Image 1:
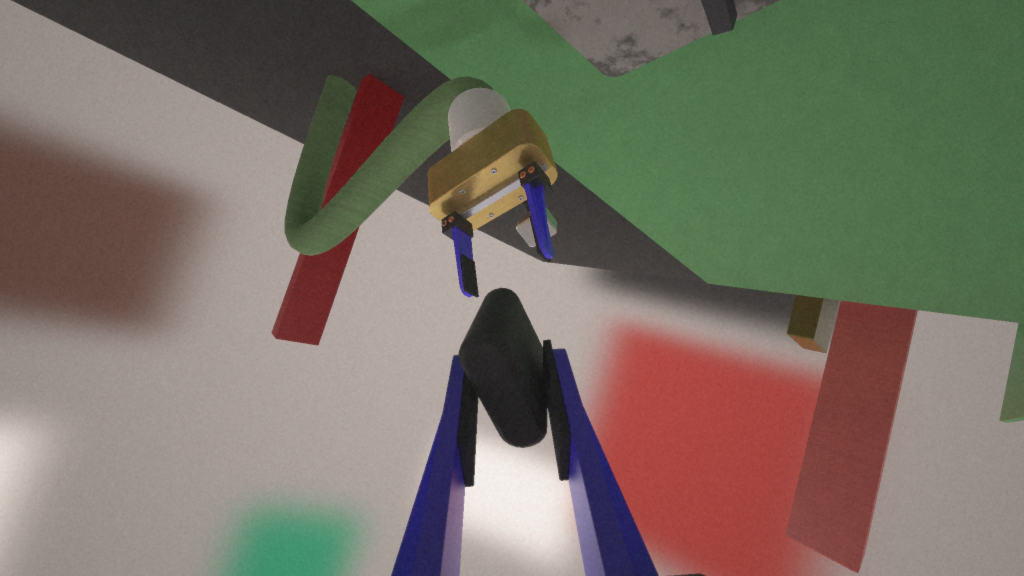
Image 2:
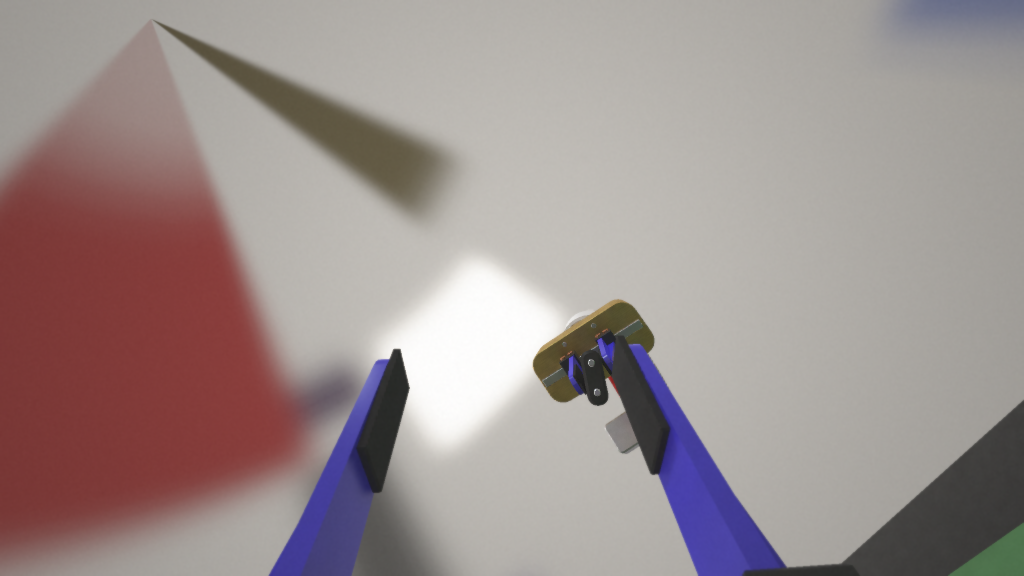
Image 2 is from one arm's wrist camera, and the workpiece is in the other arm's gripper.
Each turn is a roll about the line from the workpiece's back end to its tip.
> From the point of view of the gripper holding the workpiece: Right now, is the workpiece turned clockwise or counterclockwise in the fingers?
counterclockwise
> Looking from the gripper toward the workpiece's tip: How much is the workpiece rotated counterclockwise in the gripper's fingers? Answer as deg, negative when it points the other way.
22.4
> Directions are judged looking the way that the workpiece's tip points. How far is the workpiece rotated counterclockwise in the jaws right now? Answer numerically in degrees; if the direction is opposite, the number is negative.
22.4
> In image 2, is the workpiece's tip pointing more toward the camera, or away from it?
toward
